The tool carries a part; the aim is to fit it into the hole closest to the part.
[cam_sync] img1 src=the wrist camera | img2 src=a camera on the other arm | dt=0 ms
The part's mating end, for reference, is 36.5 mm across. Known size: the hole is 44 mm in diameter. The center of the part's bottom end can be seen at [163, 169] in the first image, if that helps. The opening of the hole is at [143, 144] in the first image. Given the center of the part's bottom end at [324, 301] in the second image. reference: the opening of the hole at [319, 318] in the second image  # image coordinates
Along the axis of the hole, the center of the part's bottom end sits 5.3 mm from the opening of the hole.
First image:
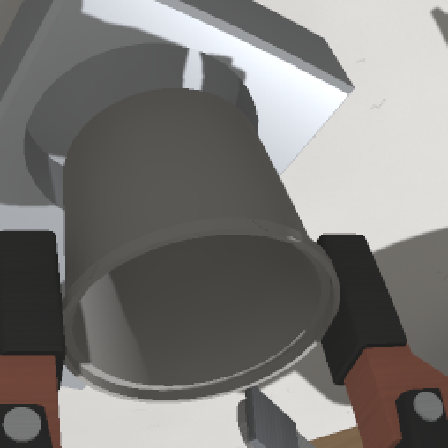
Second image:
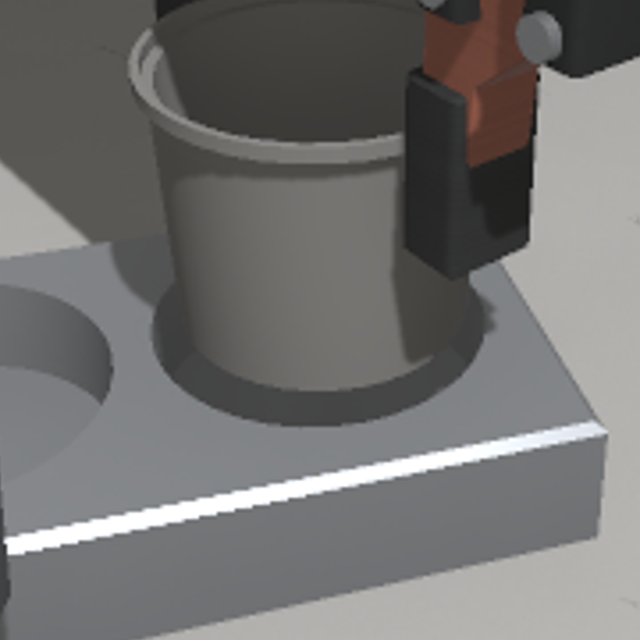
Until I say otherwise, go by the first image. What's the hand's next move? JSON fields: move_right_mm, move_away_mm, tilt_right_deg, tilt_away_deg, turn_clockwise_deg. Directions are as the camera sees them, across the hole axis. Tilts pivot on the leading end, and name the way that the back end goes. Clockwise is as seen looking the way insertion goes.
{"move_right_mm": -2.5, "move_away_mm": -2.4, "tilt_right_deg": 0, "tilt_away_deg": 0, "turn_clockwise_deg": 0}
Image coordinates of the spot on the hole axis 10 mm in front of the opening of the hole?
[151, 181]
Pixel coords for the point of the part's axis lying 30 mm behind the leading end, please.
[195, 301]
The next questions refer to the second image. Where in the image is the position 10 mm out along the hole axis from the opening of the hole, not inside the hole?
[318, 256]
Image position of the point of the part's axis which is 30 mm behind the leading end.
[319, 95]
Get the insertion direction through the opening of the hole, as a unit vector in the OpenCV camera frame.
[-0.02, 0.87, 0.50]
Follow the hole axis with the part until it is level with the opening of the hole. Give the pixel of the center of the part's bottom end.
[325, 334]
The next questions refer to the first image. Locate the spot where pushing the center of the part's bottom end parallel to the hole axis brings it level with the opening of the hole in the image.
[158, 150]
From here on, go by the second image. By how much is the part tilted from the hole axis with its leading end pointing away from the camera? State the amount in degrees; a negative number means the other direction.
0.2
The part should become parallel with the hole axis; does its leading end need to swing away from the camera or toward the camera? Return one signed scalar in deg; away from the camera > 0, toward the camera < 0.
-0.2
